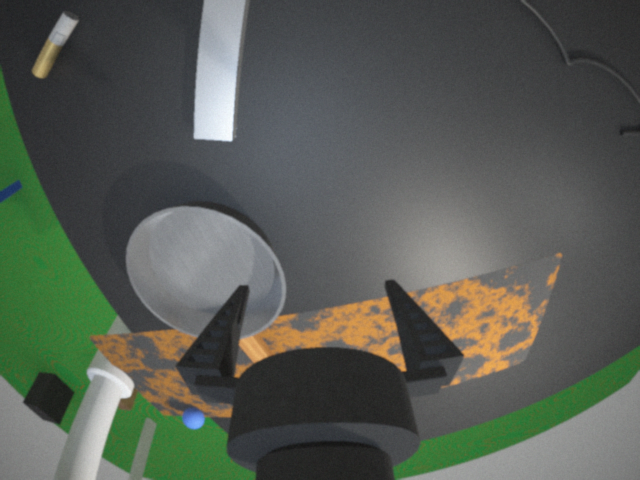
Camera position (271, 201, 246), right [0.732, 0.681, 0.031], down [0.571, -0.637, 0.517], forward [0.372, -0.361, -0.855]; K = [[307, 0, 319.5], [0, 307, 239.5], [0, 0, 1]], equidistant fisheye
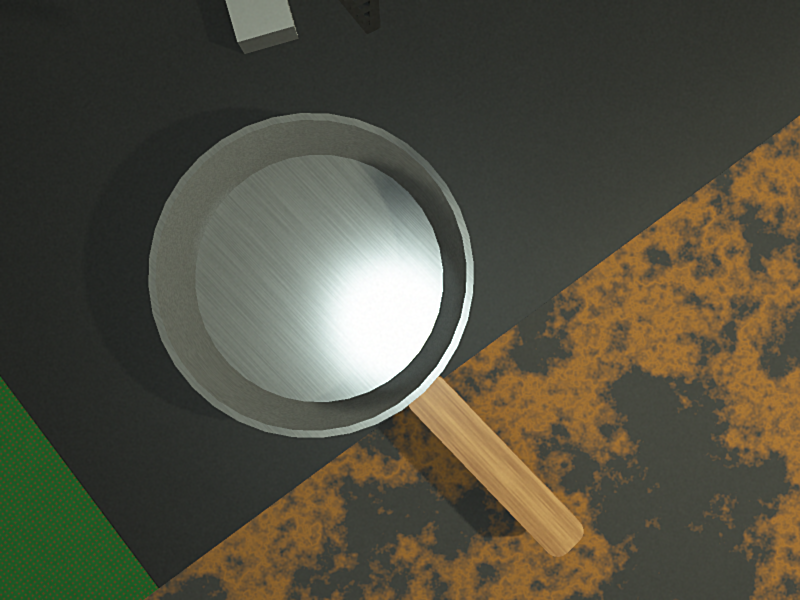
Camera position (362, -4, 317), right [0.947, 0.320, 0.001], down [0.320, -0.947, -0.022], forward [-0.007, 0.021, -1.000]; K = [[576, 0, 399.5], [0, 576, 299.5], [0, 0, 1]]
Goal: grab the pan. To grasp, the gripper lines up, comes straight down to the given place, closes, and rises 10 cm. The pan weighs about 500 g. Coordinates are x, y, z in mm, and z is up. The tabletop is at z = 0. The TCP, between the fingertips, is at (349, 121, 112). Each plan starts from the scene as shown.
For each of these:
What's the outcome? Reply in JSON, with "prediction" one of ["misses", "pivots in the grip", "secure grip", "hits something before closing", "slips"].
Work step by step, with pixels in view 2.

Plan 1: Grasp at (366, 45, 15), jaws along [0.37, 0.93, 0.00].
Open fingertips: (389, 283) and (484, 170)
Their height above the table: 15 mm
Way in: clear.
The fingers overlap it by 17 mm from their tips.
Width at the pads: 12 mm
Once gripped, the pads press on it about 30° from head-on.
Weight: about 500 g
Center of mass: (328, 288), 74 mm horizontally from the middle of where it's gripped
That's more twist than the pads can resist.
Answer: {"prediction": "pivots in the grip"}

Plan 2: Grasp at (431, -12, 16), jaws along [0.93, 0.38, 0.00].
Open fingertips: (445, 374) and (594, 365)
Their height above the table: 16 mm
Way in: a finger hits the pan at (436, 374).
Answer: {"prediction": "hits something before closing"}
